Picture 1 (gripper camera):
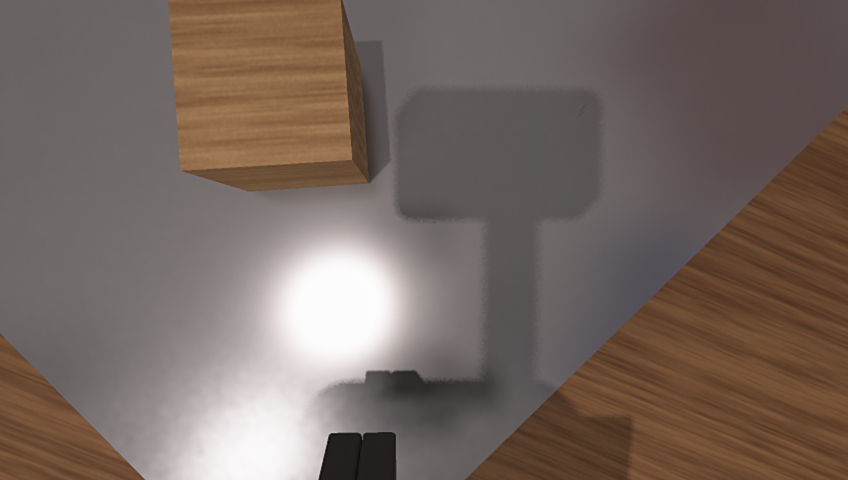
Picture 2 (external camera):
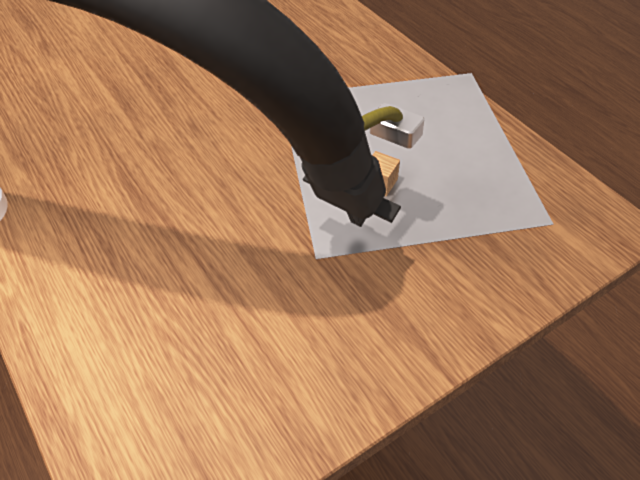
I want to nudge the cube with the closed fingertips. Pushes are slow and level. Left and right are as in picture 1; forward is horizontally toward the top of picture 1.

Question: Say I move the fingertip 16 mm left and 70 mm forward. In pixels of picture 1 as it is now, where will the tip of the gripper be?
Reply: [290, 151]

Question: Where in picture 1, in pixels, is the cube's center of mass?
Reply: [286, 108]

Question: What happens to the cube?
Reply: It slides along with almost no turn.
